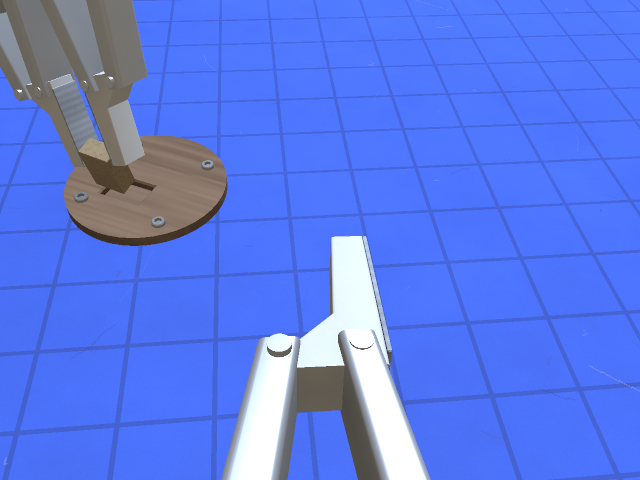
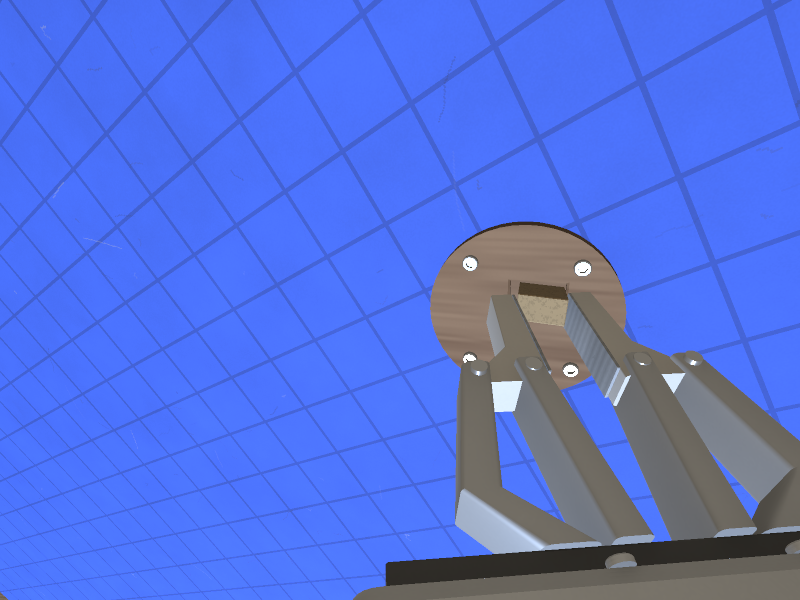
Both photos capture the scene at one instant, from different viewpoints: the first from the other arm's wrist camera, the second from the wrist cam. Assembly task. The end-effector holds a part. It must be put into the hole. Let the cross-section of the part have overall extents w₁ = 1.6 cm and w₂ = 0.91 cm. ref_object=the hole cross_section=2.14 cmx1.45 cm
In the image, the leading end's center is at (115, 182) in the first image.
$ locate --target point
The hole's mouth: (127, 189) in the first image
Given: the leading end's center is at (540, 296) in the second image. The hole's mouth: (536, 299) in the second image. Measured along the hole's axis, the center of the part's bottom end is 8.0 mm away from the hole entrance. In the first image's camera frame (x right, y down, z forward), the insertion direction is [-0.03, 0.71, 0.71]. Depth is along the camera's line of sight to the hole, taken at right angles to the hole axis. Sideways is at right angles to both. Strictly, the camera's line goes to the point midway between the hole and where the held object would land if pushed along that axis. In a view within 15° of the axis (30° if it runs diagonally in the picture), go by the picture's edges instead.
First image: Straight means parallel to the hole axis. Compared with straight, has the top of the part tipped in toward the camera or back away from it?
It has tipped 9 degrees in toward the camera.
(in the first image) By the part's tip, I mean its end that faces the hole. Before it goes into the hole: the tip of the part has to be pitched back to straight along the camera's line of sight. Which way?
Toward the lens
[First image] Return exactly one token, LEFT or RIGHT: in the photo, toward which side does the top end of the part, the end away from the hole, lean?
LEFT
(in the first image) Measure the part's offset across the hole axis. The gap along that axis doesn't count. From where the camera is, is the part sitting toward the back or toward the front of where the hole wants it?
front
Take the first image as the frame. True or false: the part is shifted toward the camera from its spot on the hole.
True
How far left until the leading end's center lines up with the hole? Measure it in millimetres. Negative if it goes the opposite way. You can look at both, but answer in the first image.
-4
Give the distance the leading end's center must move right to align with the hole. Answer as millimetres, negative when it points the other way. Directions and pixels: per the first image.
4
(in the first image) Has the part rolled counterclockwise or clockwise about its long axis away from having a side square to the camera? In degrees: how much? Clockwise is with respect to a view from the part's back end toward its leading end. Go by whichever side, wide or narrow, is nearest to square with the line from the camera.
Counterclockwise, 33°
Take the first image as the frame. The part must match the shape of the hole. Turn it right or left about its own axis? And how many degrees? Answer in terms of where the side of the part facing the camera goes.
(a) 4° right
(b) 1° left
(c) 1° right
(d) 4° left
a
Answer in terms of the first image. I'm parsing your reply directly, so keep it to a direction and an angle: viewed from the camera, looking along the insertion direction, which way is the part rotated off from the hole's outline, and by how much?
clockwise 4°
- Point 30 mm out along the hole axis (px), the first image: (114, 138)
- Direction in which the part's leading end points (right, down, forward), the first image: [0.08, 0.55, 0.83]
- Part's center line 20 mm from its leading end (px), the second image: (540, 308)
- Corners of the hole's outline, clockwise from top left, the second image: (510, 281), (567, 284), (563, 317), (508, 313)
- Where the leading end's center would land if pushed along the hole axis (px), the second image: (540, 287)
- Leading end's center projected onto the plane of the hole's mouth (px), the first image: (119, 194)
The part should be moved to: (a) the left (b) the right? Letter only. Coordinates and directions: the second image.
a
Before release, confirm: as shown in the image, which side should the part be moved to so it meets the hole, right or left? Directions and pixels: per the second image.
Left
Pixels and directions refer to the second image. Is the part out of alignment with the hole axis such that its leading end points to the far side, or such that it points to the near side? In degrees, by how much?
Far side, 13°
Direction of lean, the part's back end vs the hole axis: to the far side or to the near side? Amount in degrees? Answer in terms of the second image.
Near side, 13°
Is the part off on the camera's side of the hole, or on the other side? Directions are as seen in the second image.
the camera's side
